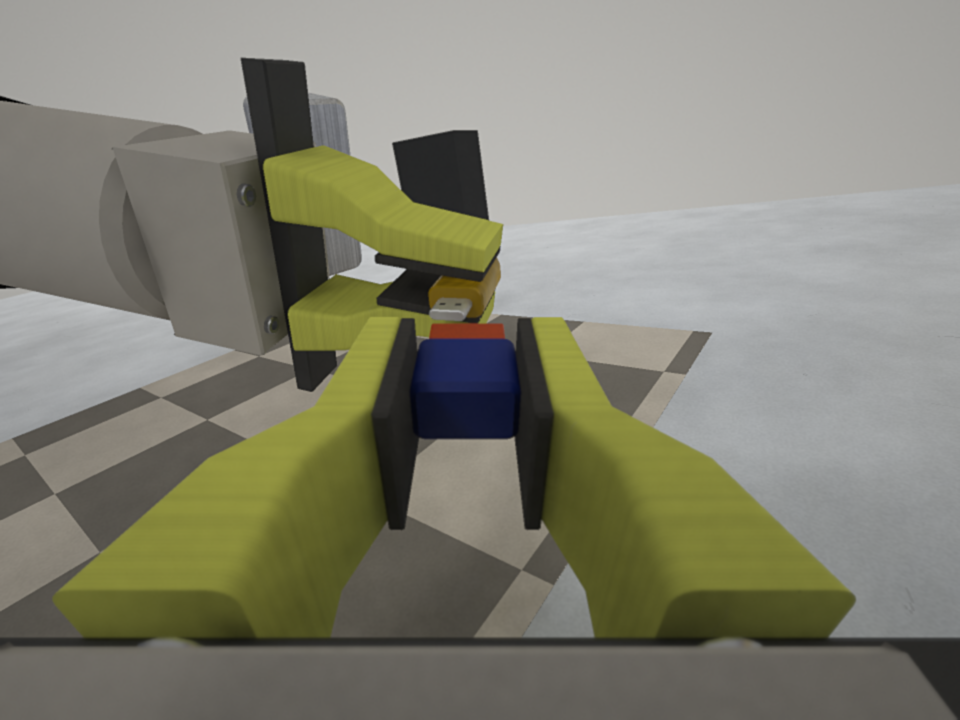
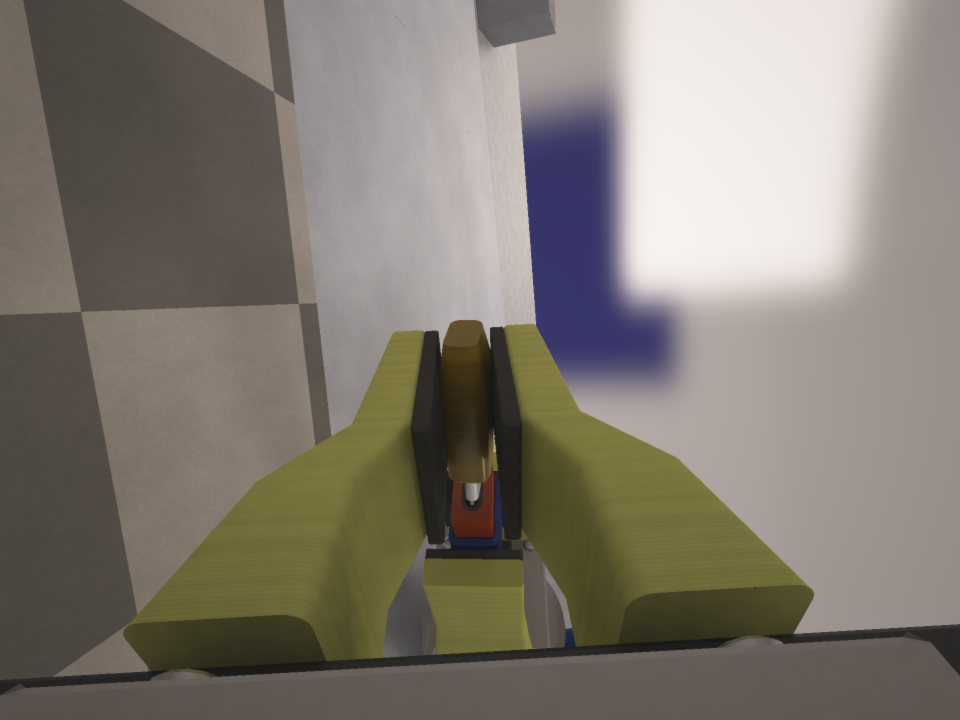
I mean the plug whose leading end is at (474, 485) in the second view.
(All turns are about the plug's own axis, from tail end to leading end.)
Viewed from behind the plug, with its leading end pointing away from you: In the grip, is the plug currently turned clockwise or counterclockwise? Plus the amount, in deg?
clockwise, 9 deg

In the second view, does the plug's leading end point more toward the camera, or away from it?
away
